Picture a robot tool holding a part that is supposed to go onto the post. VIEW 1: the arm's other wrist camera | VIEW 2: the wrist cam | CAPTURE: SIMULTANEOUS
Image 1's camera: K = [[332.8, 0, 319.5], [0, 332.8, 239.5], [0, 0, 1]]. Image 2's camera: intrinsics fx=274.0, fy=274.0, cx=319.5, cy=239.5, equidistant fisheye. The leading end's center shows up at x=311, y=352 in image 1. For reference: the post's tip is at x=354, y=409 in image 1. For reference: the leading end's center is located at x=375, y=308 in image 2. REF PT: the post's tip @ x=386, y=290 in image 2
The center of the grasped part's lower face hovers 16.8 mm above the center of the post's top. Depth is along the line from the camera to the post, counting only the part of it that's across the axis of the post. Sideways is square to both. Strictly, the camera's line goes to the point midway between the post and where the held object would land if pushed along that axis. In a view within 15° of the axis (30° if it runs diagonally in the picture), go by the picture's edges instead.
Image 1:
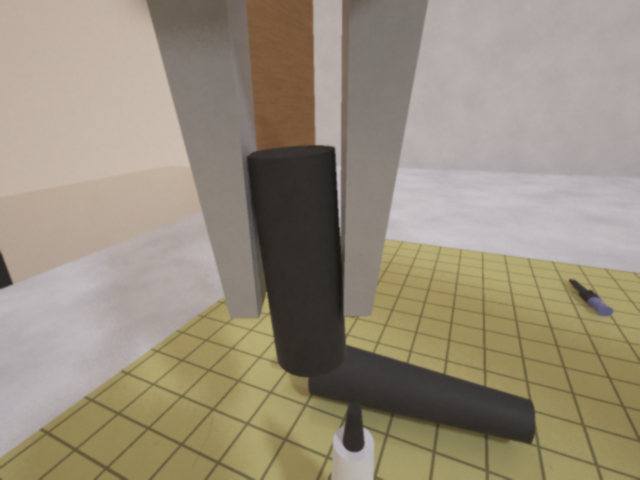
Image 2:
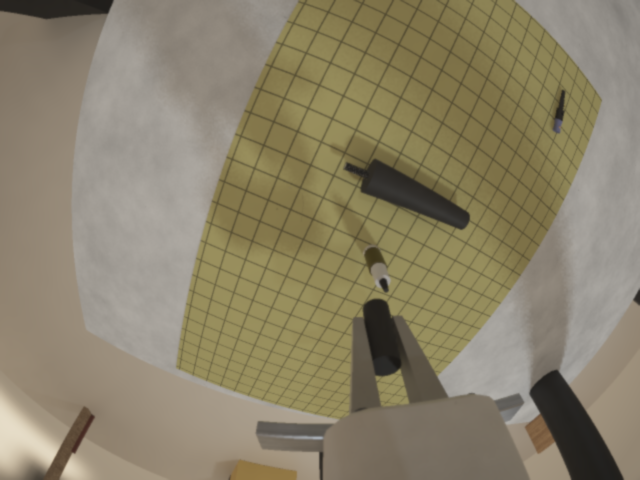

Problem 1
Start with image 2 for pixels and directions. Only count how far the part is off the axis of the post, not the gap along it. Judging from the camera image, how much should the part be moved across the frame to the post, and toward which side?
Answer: 9.1 mm toward the right
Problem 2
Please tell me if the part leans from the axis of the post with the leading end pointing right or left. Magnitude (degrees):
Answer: Right, 4 deg
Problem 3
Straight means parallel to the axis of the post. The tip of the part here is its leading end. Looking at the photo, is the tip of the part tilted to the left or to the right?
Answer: To the right.
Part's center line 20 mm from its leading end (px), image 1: x=302, y=267
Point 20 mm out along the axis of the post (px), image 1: x=356, y=337
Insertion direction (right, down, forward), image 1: [0.01, 0.94, 0.35]
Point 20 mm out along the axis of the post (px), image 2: x=393, y=310
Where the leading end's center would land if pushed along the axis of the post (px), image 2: x=370, y=291
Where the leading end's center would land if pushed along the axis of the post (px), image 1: x=313, y=412
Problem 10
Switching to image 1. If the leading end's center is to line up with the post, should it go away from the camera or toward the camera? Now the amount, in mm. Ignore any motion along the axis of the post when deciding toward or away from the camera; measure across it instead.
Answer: Away, 1.0 mm
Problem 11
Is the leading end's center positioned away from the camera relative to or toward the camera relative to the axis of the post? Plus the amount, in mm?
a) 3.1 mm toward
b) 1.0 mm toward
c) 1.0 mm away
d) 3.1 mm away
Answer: b
